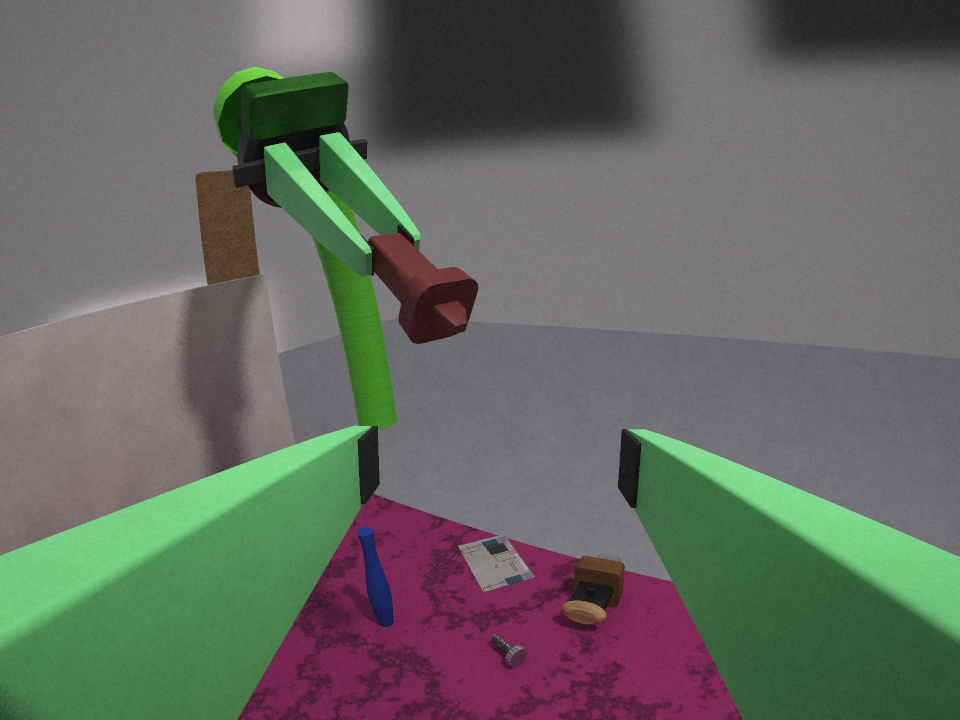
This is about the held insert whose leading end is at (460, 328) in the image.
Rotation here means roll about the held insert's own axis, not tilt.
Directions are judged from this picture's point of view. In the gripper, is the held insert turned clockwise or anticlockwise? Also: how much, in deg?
9 deg clockwise
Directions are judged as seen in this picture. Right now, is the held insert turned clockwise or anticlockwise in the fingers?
clockwise
